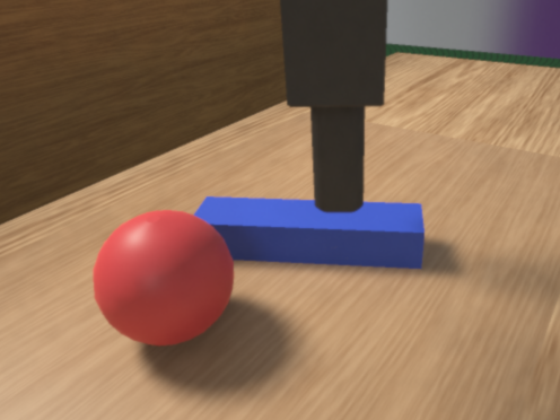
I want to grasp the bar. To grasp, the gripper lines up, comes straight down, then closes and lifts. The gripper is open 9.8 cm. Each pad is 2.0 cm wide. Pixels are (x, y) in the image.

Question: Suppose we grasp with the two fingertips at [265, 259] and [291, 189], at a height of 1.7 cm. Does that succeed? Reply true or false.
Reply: true
